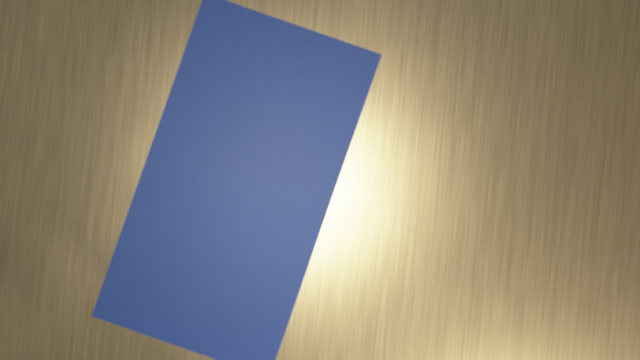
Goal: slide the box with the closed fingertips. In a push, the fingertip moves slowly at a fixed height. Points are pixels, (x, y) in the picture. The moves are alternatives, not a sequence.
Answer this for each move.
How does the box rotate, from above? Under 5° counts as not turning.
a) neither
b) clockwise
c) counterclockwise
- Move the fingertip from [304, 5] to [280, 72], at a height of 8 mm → a
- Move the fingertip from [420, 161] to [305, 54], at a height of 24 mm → c
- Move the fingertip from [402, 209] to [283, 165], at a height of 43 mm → c
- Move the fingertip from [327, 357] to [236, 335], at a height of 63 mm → b
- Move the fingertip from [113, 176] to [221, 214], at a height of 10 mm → c
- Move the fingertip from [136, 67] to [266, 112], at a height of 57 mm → b
